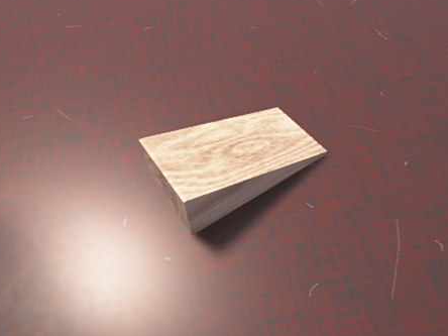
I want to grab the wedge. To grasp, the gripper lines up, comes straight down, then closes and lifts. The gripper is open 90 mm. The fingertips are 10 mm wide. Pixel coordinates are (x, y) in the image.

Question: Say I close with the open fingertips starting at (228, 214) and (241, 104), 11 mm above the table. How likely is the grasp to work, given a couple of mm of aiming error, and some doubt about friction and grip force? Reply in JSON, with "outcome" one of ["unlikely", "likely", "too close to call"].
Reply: {"outcome": "too close to call"}
